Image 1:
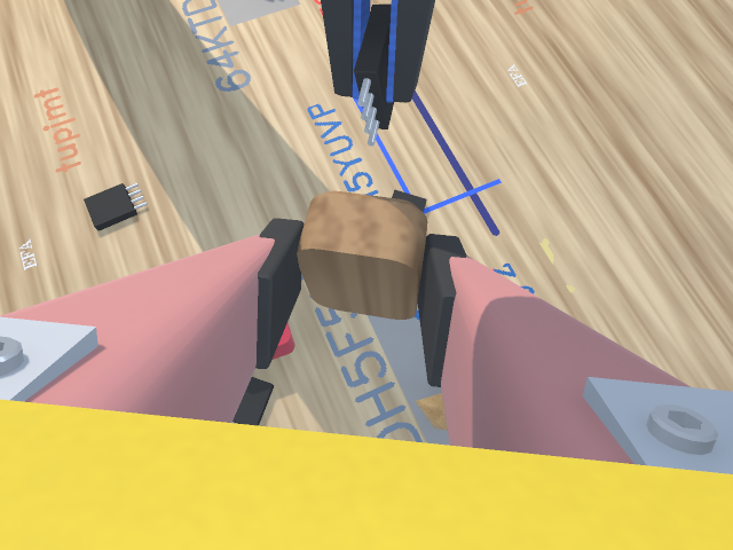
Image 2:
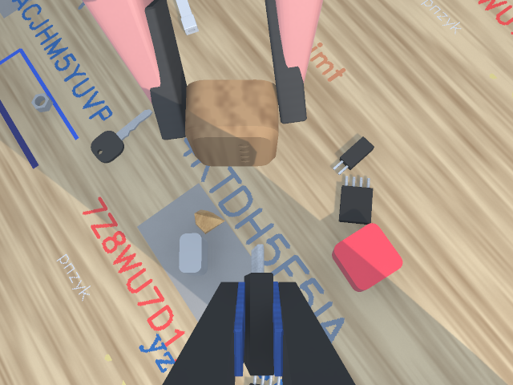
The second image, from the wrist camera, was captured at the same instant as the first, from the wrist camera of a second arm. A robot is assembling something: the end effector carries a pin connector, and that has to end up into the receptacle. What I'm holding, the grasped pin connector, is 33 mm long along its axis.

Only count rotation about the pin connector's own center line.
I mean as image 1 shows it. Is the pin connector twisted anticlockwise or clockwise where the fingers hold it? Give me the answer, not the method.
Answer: Anticlockwise

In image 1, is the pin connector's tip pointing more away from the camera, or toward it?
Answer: Toward
